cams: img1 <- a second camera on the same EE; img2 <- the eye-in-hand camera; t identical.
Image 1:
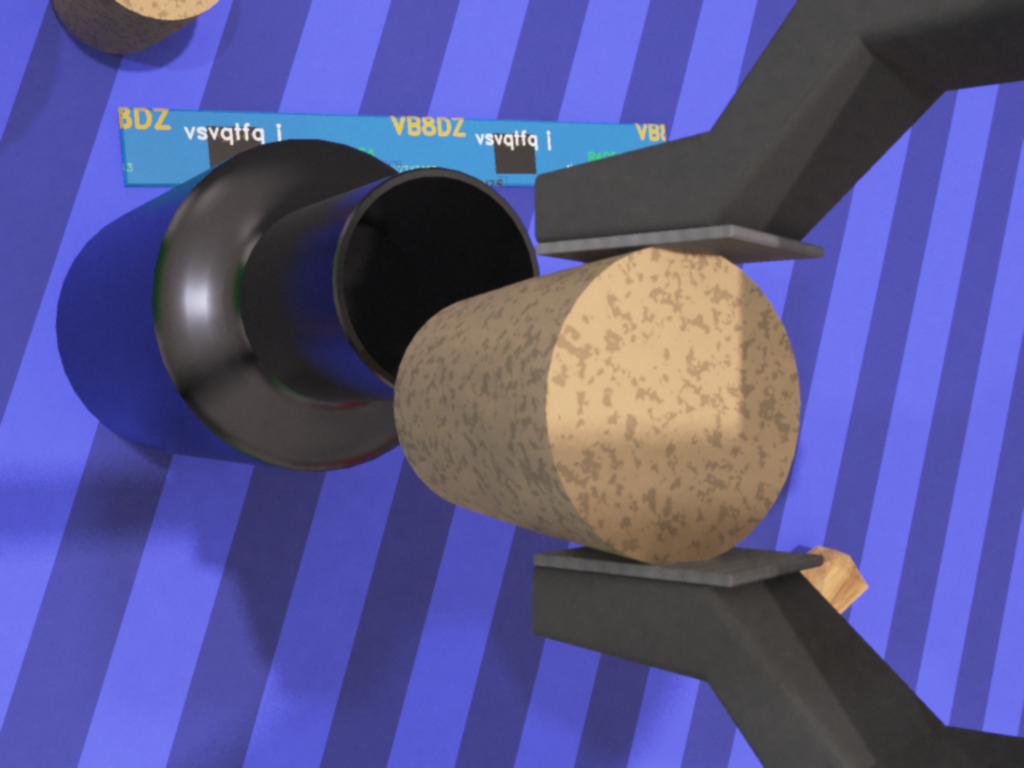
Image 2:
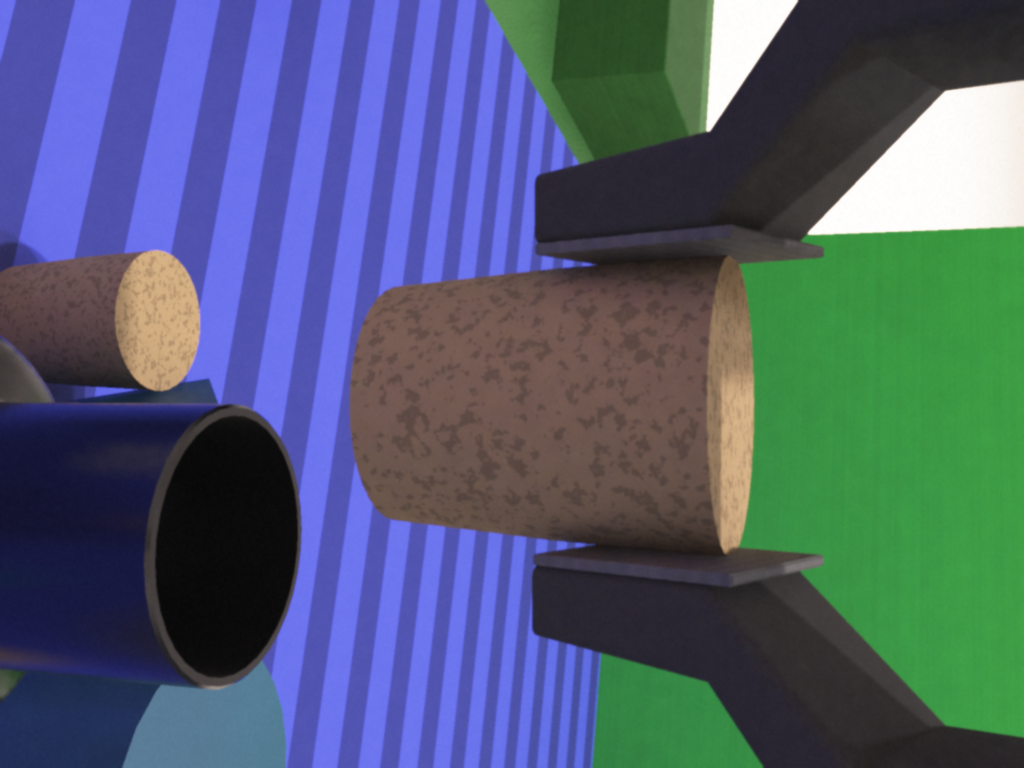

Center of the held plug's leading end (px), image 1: (491, 403)
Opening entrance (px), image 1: (443, 284)
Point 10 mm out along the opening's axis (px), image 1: (476, 278)
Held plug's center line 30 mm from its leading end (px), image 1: (626, 404)
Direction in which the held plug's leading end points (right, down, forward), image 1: [-0.51, 0.01, 0.86]
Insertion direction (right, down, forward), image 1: [-0.52, 0.01, 0.85]
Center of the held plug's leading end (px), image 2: (402, 403)
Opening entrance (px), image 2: (233, 545)
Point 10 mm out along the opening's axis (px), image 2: (306, 548)
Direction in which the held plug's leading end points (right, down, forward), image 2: [-0.95, 0.00, 0.32]
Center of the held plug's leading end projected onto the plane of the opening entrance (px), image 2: (251, 402)
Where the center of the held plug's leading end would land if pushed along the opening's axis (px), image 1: (419, 403)
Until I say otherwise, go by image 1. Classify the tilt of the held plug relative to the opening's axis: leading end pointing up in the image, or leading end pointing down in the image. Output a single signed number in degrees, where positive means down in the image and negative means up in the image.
0
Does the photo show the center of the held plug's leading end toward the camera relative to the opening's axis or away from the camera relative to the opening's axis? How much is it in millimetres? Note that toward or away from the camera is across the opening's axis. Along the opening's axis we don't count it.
Toward, 6 mm
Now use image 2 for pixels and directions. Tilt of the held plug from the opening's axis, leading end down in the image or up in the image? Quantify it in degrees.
0°
